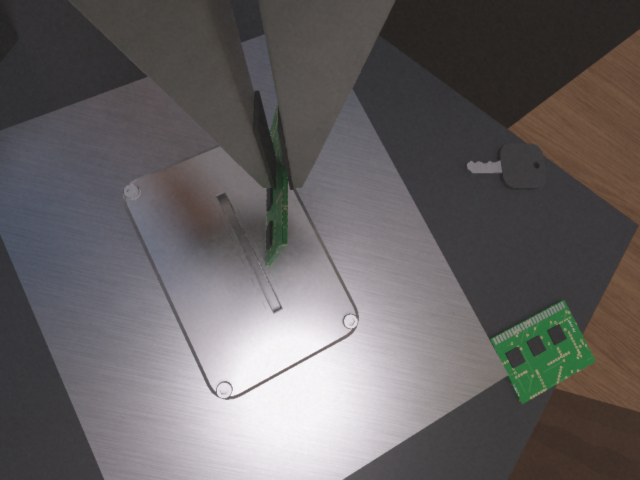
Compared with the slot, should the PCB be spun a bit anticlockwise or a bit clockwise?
anticlockwise
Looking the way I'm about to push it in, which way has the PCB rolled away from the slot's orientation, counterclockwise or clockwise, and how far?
Clockwise, 27°.
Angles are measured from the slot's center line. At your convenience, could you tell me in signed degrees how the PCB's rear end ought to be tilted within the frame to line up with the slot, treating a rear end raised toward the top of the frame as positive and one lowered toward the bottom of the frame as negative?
-4°
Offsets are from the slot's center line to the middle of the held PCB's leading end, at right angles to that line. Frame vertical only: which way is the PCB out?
Toward the top
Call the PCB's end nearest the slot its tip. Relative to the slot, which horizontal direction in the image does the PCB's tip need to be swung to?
Right
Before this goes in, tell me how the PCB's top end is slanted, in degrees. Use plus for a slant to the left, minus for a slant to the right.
-8°
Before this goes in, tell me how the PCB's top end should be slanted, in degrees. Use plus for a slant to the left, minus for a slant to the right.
+8°
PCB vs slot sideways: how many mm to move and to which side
7 mm, left
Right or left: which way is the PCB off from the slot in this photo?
It's off to the right.
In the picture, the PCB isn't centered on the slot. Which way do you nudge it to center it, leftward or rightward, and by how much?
Leftward, 7 mm
